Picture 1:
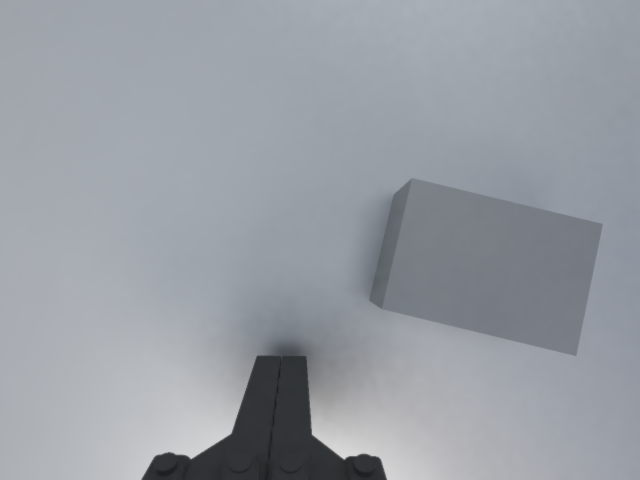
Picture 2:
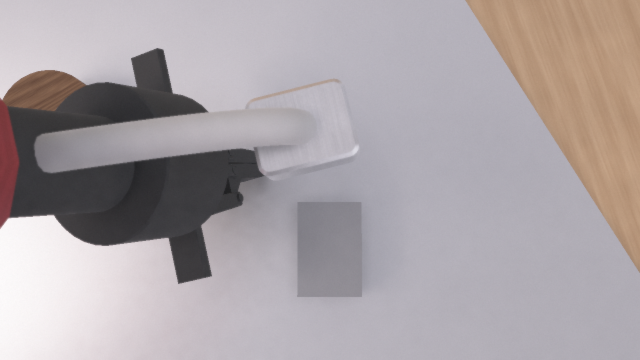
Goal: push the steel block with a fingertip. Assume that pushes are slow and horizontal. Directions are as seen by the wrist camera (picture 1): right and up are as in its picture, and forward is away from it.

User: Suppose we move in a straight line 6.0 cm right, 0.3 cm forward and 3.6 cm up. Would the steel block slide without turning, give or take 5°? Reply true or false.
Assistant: false

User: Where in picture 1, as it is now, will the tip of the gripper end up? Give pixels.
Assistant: (479, 257)

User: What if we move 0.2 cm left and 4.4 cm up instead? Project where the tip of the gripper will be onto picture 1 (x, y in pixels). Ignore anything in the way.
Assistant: (273, 229)

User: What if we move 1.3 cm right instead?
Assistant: (326, 377)
